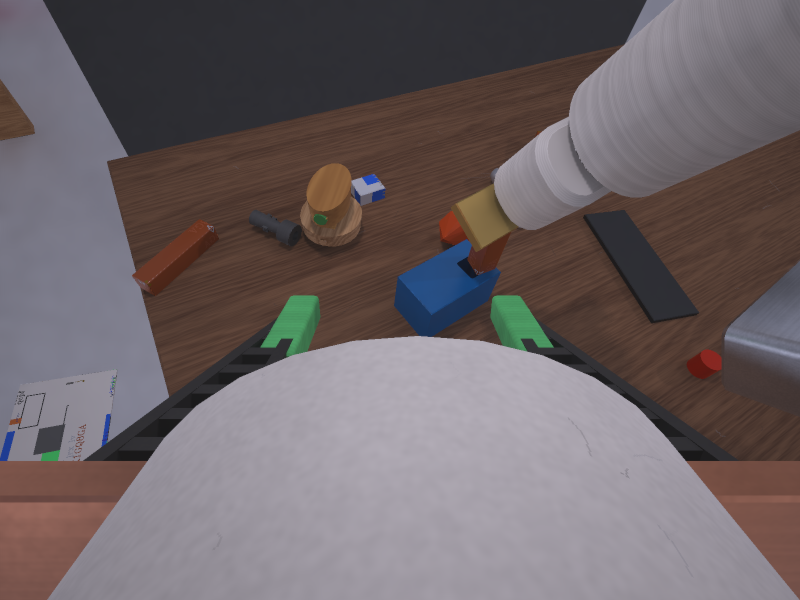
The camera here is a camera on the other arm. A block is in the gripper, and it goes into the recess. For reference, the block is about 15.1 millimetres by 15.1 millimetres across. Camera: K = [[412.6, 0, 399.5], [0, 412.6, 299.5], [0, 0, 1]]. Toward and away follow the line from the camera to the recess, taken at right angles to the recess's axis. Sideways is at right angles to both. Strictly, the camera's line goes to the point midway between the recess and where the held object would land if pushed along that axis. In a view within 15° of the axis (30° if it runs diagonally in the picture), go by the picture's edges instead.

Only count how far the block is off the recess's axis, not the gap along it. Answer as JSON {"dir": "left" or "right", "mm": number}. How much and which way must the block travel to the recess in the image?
{"dir": "left", "mm": 5.0}
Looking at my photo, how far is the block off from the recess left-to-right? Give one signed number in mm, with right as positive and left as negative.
+5.0 mm
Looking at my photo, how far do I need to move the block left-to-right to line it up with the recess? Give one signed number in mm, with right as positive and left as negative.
-5.0 mm
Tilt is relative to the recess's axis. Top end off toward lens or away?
toward
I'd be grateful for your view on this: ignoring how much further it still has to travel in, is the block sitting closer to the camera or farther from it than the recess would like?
farther
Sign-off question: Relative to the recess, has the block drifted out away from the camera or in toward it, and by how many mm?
Out away from the camera, 3.4 mm
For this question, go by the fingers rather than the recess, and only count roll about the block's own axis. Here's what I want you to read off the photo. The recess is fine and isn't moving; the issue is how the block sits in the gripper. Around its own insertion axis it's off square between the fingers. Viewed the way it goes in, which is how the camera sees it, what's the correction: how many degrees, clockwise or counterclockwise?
12 degrees counterclockwise
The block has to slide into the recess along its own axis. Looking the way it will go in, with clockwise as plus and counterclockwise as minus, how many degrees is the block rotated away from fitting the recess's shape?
+13°
